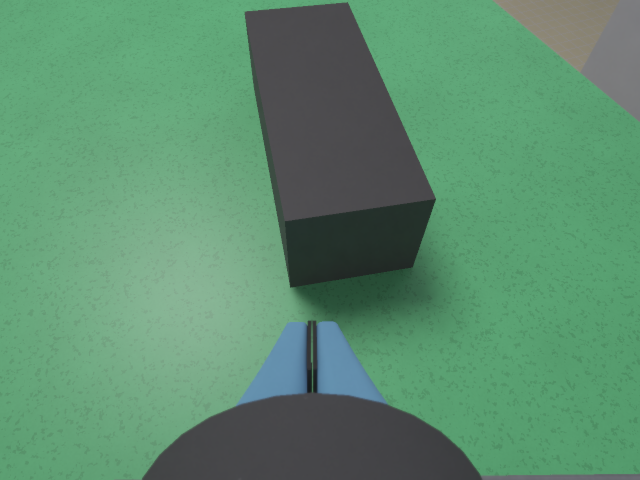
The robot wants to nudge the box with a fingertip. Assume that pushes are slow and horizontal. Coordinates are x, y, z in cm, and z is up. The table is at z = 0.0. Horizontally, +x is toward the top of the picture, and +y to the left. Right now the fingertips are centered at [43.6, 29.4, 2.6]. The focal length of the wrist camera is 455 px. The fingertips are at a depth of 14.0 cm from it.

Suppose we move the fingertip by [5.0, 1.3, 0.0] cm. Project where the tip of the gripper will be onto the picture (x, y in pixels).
[277, 208]

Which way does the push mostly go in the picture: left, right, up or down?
up

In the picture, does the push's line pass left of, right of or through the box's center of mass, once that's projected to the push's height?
Left of it

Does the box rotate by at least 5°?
Yes.

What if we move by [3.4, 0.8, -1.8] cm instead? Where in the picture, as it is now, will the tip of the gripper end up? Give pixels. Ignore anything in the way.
[291, 270]

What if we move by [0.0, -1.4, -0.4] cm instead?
[355, 339]

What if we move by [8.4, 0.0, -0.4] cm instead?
[314, 152]

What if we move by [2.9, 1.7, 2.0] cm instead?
[256, 218]

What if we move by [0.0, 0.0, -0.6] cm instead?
[312, 342]

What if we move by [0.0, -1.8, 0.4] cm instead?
[372, 328]

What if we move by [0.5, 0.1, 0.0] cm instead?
[310, 319]
